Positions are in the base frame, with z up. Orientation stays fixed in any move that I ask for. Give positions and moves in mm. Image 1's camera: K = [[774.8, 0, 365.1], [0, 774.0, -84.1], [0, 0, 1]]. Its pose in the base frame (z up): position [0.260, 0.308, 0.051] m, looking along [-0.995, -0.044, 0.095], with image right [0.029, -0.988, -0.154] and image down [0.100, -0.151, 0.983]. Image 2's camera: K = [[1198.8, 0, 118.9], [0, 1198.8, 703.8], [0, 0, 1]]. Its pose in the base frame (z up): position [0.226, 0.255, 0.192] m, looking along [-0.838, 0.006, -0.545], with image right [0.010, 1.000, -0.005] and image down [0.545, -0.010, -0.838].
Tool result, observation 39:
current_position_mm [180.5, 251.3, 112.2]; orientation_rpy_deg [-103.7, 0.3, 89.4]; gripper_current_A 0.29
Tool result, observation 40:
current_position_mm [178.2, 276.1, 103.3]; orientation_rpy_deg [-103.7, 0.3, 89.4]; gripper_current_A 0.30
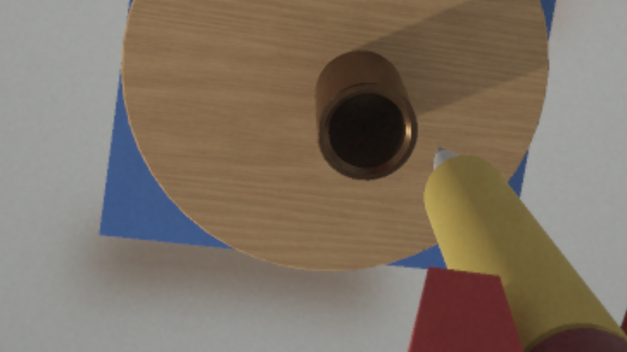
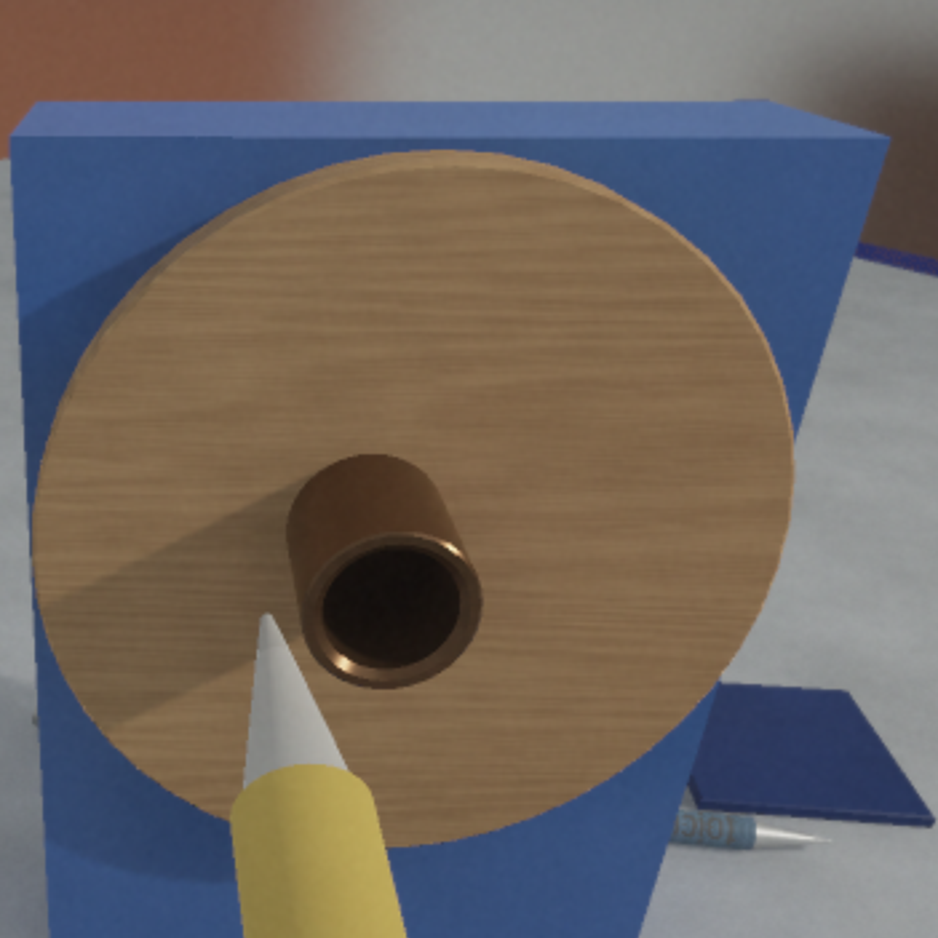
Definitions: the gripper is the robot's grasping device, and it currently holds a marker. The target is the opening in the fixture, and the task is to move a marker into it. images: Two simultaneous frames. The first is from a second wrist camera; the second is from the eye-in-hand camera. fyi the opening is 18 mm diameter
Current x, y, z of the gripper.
[178.2, 276.1, 103.3]
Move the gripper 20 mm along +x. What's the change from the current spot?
[20.0, 0.0, 0.0]
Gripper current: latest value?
0.30 A
